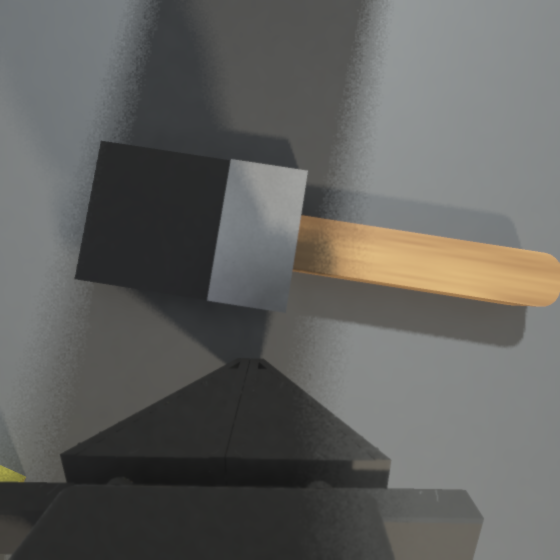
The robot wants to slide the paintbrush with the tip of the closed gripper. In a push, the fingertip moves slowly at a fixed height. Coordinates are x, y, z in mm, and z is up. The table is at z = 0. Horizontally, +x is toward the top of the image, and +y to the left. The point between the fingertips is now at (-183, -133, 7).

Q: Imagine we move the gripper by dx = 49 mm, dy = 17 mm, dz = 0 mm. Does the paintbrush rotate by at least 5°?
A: Yes.

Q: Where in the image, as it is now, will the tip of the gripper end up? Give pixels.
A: (202, 235)

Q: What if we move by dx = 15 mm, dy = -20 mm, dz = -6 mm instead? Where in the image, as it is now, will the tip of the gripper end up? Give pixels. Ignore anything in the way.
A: (307, 329)

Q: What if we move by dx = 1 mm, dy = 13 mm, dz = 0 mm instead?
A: (212, 372)

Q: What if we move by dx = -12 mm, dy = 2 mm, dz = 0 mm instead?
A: (245, 410)
